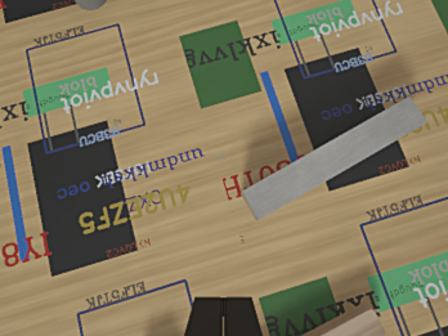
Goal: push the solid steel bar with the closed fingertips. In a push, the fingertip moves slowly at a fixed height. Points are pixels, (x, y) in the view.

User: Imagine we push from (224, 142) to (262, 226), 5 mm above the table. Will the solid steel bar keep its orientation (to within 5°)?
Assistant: No.
